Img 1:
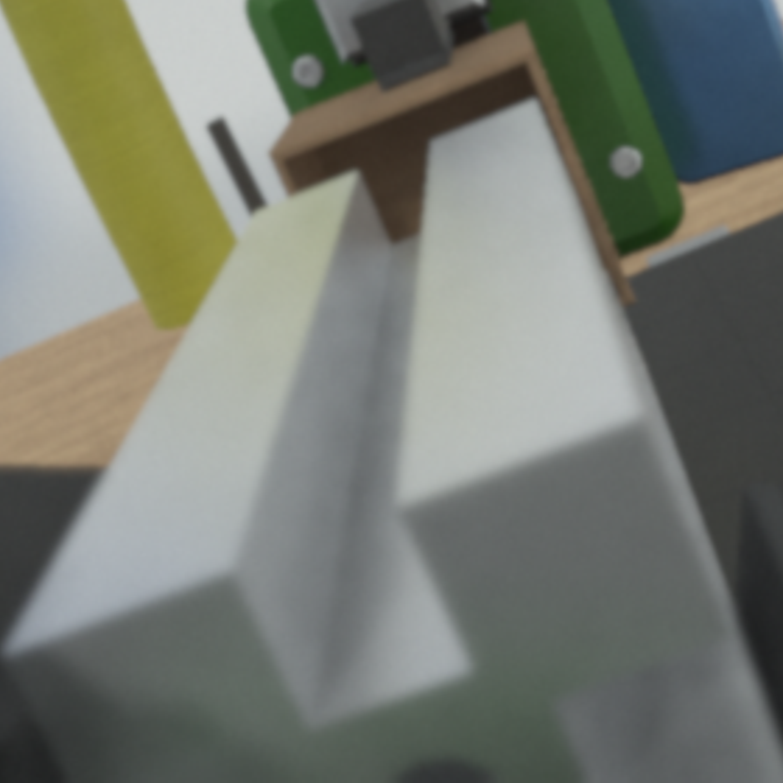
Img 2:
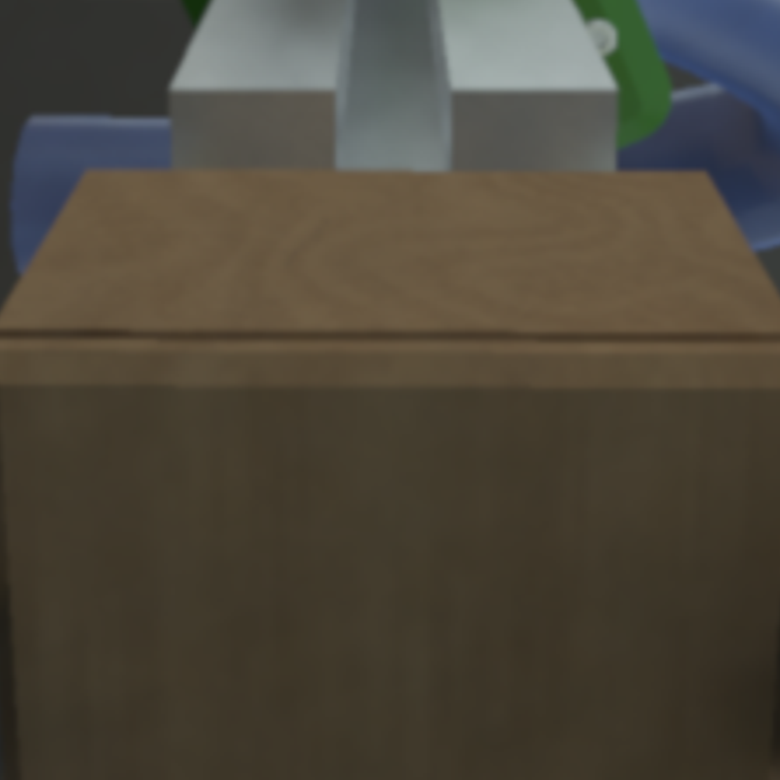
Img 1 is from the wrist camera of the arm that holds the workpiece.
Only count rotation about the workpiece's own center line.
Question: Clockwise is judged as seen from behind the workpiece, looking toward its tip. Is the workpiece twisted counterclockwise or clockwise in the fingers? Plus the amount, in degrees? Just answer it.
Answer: 24° counterclockwise
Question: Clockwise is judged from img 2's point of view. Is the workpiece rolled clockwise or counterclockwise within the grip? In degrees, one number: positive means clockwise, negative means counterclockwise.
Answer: 24
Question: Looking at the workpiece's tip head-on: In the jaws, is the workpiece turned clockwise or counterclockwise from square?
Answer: clockwise
